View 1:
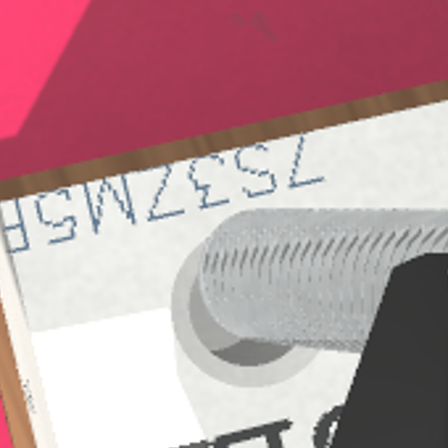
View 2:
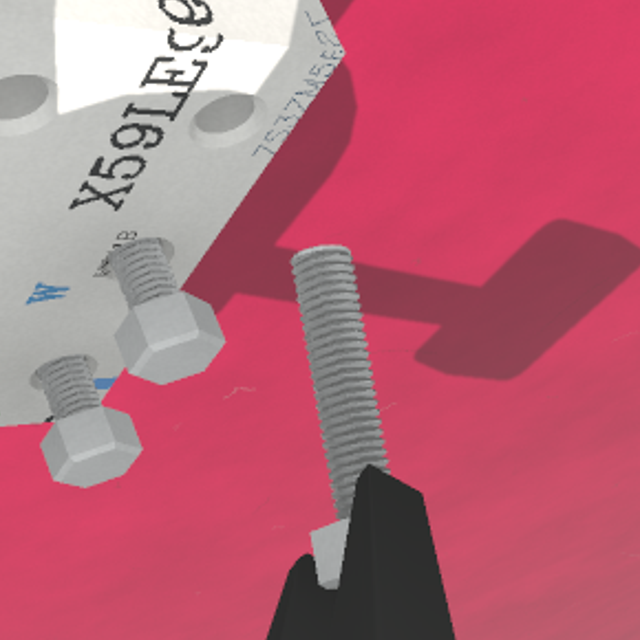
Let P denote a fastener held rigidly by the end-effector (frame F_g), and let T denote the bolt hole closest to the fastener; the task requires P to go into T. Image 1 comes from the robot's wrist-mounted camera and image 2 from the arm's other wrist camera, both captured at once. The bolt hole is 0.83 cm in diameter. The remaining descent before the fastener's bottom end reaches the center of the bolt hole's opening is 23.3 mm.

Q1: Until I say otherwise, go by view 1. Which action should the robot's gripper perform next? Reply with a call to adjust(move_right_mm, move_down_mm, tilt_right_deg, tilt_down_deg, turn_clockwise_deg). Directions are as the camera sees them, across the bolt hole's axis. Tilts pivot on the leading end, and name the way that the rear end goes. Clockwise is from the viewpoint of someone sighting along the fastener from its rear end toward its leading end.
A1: adjust(2.9, 2.5, -16, -1, 0)
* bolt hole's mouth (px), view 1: (252, 306)
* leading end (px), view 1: (257, 274)
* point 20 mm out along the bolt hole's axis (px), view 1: (297, 315)
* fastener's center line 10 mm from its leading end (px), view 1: (331, 279)
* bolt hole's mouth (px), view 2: (228, 121)
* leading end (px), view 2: (320, 255)
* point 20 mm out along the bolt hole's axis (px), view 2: (283, 244)
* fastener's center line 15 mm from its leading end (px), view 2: (340, 366)
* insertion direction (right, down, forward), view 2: [-0.41, -0.86, 0.30]
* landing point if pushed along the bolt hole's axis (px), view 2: (255, 112)
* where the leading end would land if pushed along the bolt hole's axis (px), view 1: (209, 268)

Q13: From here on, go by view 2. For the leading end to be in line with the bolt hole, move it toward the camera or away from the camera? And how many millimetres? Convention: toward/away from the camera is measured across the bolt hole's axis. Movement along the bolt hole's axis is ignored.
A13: 0 mm

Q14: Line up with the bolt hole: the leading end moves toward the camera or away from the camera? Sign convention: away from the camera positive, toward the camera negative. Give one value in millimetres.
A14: 0
